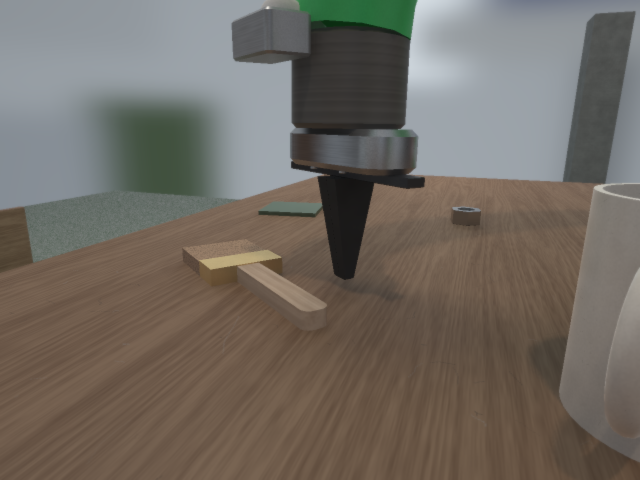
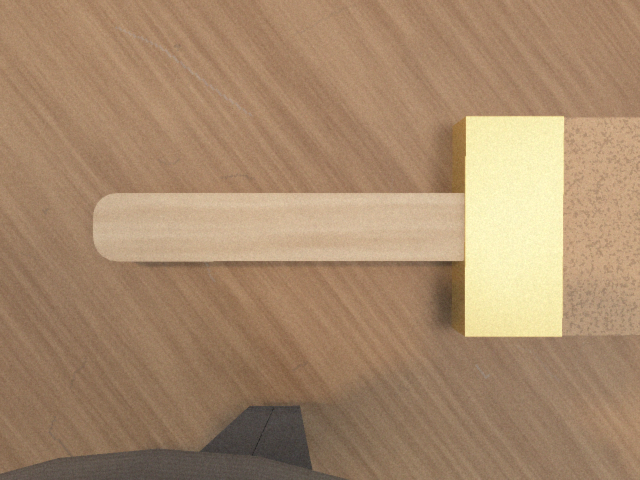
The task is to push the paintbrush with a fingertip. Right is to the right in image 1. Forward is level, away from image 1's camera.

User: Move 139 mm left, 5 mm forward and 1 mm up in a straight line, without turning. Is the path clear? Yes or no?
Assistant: No
